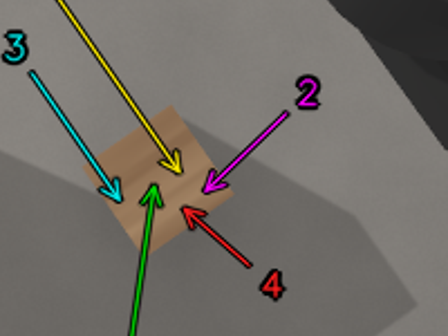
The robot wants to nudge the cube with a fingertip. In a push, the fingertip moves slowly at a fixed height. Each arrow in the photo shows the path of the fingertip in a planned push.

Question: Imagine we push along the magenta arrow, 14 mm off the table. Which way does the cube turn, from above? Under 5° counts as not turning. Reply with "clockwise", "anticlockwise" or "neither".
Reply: clockwise
